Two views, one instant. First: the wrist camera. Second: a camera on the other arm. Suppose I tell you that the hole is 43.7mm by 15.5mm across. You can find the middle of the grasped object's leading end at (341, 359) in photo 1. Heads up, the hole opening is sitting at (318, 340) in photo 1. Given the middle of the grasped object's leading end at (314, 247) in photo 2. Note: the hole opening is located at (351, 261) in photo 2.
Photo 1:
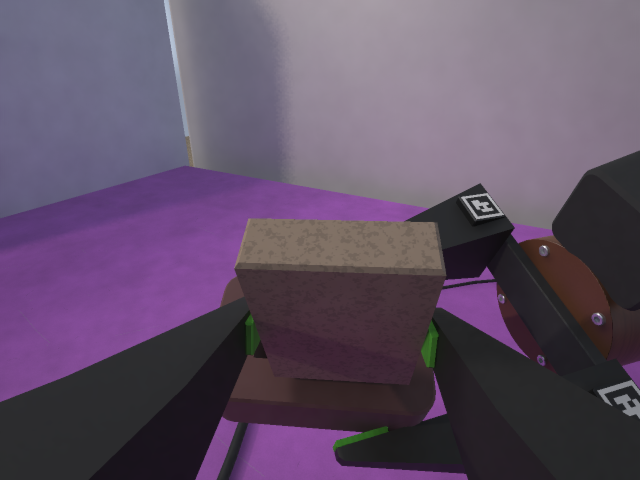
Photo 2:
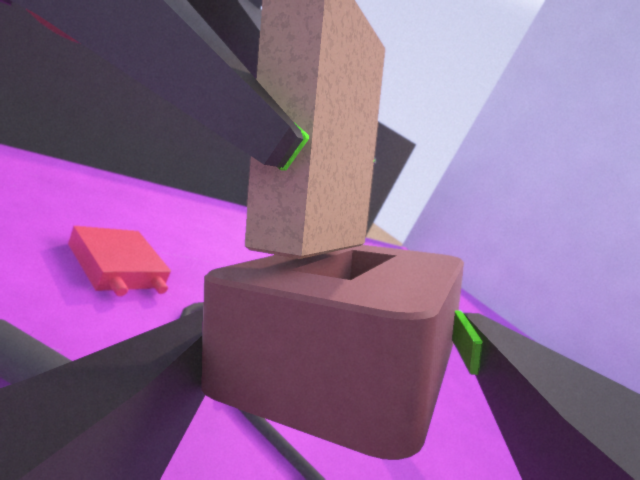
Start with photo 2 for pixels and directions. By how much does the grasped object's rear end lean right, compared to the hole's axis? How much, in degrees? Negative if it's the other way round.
+2
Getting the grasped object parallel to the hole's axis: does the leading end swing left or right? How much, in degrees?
Right, 2 degrees
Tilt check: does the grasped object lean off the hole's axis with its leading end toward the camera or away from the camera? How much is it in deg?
Toward, 1 degree
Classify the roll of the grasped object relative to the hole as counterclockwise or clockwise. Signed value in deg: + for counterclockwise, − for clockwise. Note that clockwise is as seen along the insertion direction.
0
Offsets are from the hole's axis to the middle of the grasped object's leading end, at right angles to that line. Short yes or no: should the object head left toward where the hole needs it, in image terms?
No
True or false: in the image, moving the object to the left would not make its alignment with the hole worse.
False
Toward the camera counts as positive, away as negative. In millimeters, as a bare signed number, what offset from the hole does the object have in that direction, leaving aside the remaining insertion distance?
4.9
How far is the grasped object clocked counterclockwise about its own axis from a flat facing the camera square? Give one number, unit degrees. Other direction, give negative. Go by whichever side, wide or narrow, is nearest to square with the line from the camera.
-25
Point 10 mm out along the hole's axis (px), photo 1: (317, 327)
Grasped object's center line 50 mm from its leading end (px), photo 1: (339, 269)
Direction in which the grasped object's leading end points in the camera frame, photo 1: [0.05, 0.66, 0.75]
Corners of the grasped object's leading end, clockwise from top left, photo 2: (249, 250), (323, 240), (360, 245), (299, 258)
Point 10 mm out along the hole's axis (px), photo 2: (354, 226)
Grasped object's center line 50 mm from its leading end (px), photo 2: (332, 53)
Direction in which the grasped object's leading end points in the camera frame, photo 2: [-0.09, 0.99, 0.10]
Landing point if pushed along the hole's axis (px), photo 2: (313, 262)
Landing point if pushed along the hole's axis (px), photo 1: (341, 364)
